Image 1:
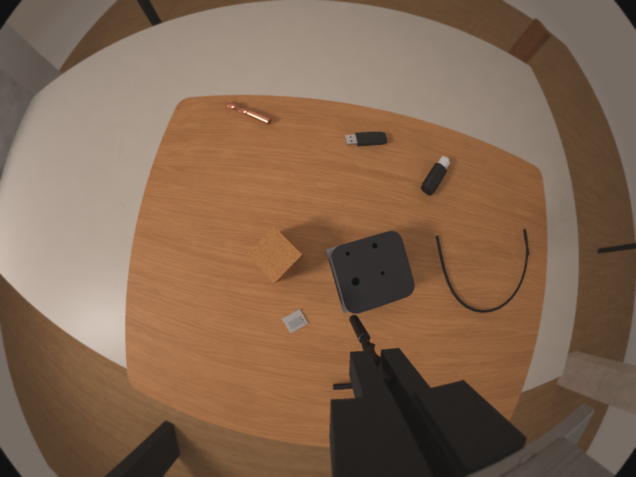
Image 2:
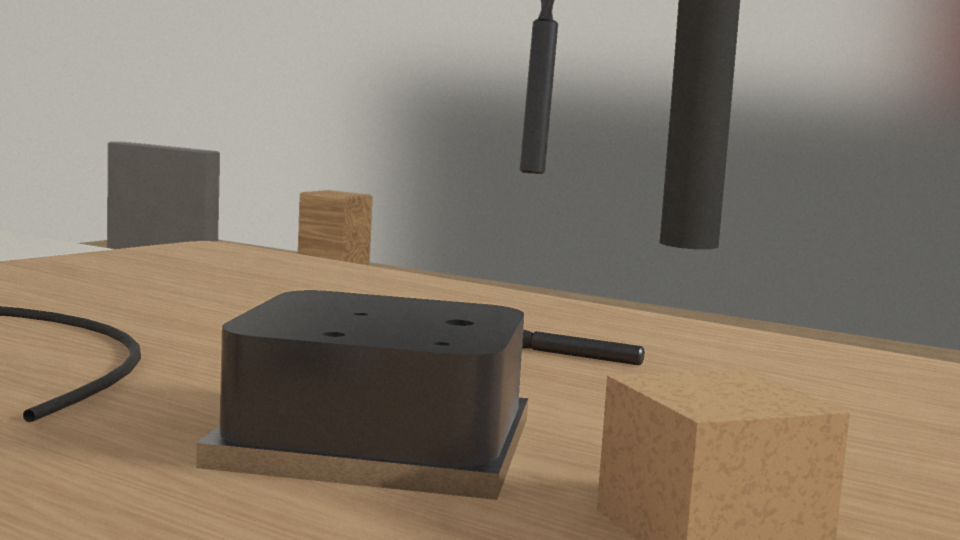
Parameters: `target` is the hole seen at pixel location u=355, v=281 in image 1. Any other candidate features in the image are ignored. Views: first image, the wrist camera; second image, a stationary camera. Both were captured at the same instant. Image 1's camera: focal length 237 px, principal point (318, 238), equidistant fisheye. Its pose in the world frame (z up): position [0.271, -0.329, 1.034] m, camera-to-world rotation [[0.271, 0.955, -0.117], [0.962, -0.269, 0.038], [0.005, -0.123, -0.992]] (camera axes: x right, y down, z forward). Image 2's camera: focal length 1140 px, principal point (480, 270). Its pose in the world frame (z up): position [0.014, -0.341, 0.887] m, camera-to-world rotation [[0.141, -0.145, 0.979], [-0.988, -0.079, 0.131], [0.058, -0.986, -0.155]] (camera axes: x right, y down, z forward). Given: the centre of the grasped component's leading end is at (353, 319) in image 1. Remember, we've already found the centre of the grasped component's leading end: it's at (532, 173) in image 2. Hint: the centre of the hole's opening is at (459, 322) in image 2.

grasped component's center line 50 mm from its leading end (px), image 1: (368, 345)
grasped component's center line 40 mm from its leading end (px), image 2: (545, 20)
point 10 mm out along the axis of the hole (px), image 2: (461, 283)
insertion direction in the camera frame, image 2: [-0.06, 0.99, 0.15]
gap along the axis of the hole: 37.1 mm
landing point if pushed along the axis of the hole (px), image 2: (523, 311)
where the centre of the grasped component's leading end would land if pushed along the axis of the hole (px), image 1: (347, 310)
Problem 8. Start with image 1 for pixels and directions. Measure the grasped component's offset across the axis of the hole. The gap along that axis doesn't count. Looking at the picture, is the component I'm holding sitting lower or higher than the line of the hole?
lower
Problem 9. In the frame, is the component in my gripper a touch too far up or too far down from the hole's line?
down
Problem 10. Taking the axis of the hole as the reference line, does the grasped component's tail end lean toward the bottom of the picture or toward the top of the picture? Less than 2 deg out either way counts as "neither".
down
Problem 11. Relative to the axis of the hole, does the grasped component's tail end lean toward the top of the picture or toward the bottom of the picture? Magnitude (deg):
down, 4 deg
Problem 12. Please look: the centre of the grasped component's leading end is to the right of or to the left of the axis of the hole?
left
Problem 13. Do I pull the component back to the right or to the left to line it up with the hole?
right
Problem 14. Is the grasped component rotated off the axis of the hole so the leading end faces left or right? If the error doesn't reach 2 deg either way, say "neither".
neither
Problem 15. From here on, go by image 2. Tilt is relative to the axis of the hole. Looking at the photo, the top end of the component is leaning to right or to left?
right
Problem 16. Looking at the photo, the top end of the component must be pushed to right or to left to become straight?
left
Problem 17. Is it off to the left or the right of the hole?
right
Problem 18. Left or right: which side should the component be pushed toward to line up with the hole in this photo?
left
